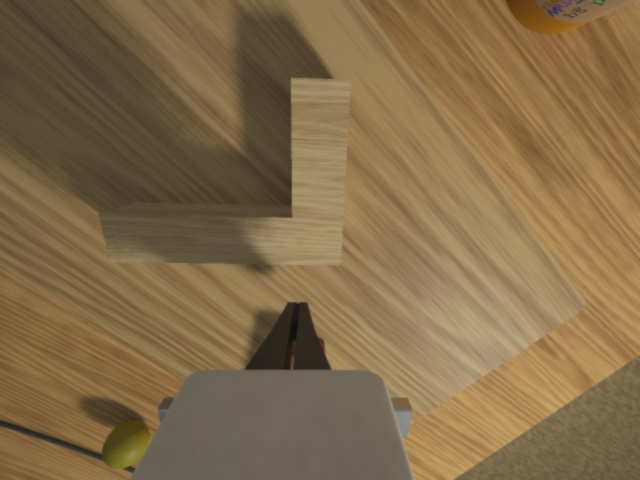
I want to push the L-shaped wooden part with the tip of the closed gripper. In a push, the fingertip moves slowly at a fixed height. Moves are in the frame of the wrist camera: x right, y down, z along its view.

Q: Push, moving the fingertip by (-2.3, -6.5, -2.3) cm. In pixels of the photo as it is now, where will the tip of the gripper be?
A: (252, 206)

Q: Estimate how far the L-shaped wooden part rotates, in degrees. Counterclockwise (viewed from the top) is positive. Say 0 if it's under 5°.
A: 0

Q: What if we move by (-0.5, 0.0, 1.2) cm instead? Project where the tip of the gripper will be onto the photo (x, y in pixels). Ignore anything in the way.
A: (292, 306)

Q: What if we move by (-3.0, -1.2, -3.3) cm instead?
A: (235, 304)

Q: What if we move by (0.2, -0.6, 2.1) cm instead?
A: (303, 295)

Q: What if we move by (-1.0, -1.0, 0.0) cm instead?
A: (282, 296)
